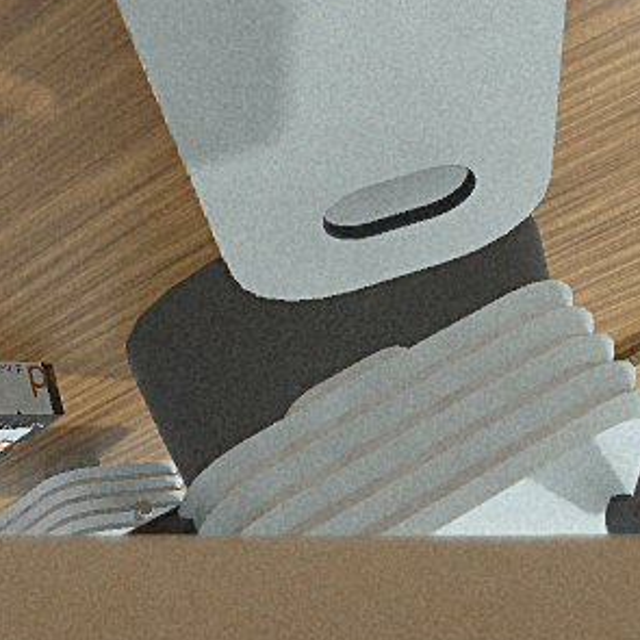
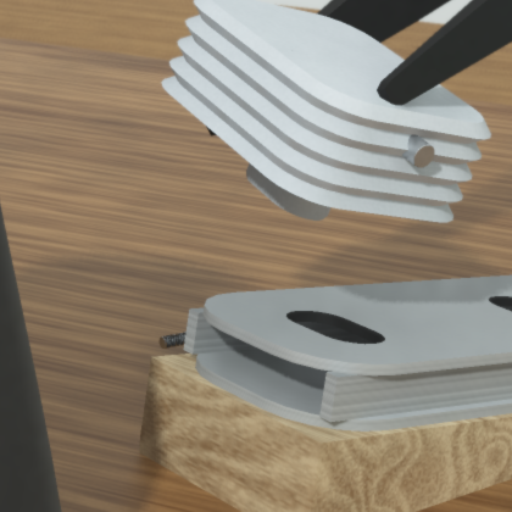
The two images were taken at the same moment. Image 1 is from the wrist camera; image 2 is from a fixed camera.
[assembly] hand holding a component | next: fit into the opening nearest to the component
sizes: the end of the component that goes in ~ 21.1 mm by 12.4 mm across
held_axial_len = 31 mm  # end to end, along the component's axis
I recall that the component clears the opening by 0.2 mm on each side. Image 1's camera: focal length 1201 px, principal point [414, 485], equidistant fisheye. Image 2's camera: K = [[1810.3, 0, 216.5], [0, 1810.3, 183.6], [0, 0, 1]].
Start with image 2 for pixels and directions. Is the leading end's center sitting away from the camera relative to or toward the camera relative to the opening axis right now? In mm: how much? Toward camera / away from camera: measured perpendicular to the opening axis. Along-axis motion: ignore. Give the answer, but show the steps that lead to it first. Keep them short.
Image 2: leading end at [285, 196], opening at [335, 326]
Image 1: leading end at [348, 391], opening at [400, 203]
Let g be the gap along the axis, d the offset away from image 2's camera, and s the offset to the right in image 2
s ≈ -13.6 mm
In image 2 it looks 23.9 mm out along the axis: 0.97 g + 0.25 d = 23.9
In image 1 it looks -15.3 mm across the axis (right is positive): -0.64 d + 0.77 s = -15.3
Solving: g = 22.7 mm, d = 7.5 mm
Answer: Away, 7.5 mm
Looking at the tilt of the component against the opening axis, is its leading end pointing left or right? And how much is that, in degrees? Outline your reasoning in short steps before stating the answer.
Leading end at [285, 196]
30 mm back along its center line: [343, 59]
If it were straight, that would be at [307, 46]
The difference has a component of 37.2 px right
At about 5.15 px/mm, that's 37.2 / 5.15 = 7.2 mm
Its tail end leans asin(7.2 / 30) = 14° that way, so its leading end points left
Answer: Left, 14 degrees
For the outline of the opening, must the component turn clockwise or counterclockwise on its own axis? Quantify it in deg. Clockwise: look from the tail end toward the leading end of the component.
Counterclockwise, 3 degrees
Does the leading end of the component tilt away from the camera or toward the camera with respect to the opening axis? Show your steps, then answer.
If it were straight, the component would be seen about 79° from end-on
It's seen about 73° from end-on
Its tail end leans 79 - 73 = 6° toward the camera, so its leading end points away from the camera
Answer: Away
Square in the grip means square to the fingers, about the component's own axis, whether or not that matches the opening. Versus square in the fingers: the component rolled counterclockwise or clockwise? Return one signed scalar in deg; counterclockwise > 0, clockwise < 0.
3
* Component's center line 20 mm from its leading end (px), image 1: [427, 507]
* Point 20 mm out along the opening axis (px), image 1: [445, 325]
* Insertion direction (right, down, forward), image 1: [-0.31, -0.90, 0.30]
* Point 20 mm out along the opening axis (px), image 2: [350, 228]
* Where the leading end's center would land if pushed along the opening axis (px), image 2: [268, 306]
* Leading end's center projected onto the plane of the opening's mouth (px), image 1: [302, 250]
